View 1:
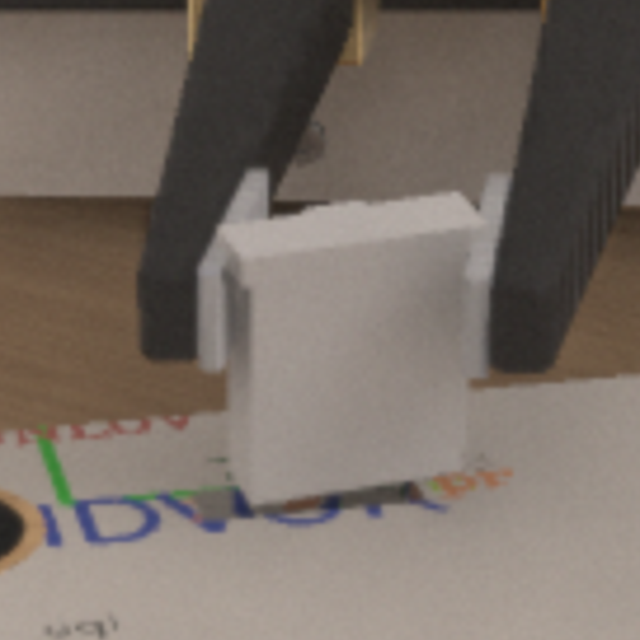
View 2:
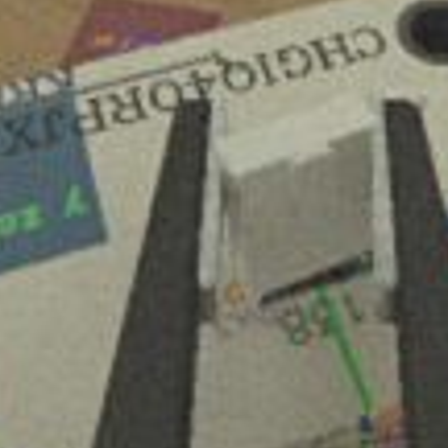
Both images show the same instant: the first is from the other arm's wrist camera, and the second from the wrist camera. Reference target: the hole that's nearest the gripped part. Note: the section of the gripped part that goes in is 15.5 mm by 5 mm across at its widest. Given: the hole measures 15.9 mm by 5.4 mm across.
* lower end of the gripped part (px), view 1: (345, 474)
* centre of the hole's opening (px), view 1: (307, 496)
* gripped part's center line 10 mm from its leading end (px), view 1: (349, 348)
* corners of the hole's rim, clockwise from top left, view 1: (189, 492), (408, 472), (427, 501), (203, 521)
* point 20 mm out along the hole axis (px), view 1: (307, 225)
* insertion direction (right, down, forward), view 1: [0.05, 0.90, 0.43]
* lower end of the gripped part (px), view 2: (302, 259)
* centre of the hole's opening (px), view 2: (325, 262)
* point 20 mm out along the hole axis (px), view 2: (327, 148)
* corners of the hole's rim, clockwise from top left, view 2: (252, 263), (379, 223), (398, 261), (266, 304)
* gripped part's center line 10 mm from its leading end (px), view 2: (300, 195)
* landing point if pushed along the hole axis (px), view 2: (302, 267)
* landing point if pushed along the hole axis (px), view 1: (345, 494)
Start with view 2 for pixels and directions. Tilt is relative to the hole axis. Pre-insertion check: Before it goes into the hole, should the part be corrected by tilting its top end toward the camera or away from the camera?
Its top end should be tilted 7° toward the camera.
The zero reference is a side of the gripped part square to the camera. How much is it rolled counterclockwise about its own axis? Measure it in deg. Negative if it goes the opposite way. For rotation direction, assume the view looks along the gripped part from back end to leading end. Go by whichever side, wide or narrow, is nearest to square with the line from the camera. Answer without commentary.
24
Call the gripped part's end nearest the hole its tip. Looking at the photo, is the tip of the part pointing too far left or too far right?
It's pointing too far right.
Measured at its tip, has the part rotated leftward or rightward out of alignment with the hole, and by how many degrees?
Rightward, 2°
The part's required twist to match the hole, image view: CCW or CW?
CW
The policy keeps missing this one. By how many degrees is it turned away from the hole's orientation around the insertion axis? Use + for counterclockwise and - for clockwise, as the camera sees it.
6°
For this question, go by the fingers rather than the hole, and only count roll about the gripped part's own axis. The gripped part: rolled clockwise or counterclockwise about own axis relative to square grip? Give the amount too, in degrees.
26° counterclockwise
